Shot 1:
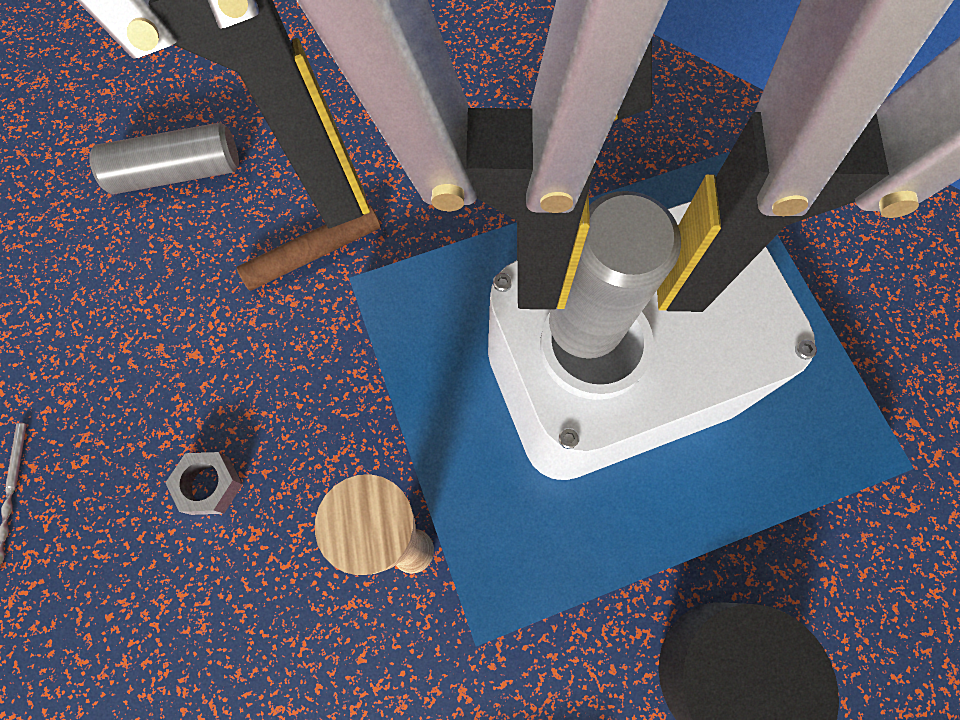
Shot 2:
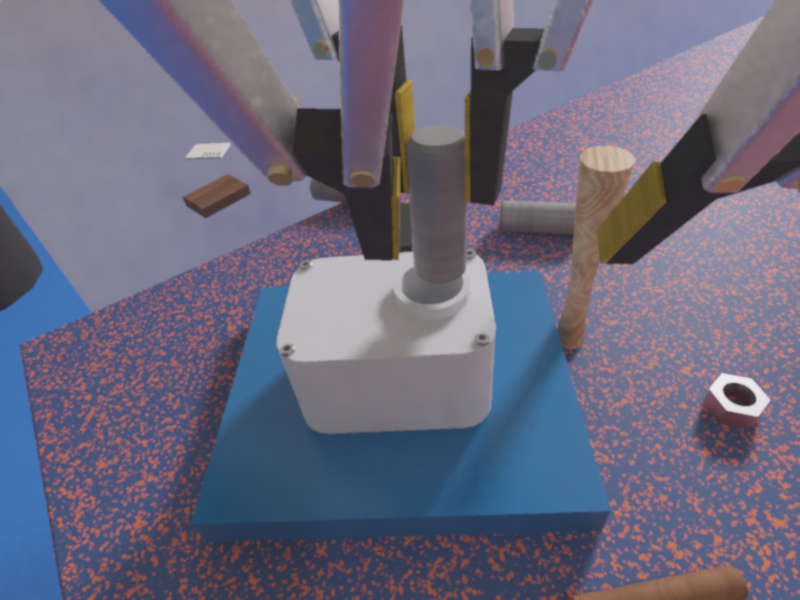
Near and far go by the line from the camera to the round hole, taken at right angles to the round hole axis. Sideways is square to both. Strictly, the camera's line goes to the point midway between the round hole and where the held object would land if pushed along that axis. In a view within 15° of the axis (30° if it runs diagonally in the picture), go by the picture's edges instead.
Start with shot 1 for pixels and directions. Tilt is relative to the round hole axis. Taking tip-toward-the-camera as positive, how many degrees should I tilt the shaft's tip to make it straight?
3 degrees
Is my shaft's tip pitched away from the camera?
Yes.
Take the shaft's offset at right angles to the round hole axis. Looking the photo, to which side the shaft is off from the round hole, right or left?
Left
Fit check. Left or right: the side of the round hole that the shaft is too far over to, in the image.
Left
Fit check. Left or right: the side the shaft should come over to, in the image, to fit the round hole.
Right
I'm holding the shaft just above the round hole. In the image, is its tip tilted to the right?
No
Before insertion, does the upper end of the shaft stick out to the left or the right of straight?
right
